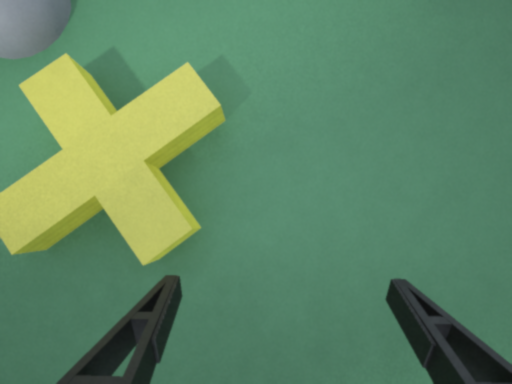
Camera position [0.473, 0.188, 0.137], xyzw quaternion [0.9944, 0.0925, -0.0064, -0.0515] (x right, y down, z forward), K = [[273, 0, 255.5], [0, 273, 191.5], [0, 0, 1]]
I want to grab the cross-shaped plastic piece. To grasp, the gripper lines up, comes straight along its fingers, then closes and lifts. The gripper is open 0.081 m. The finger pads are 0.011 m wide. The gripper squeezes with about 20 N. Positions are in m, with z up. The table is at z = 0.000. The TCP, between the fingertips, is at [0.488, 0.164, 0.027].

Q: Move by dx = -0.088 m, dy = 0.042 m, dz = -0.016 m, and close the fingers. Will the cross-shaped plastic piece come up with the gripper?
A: Yes.

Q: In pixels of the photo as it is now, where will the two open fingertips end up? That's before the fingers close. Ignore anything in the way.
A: [28, 152] and [198, 155]
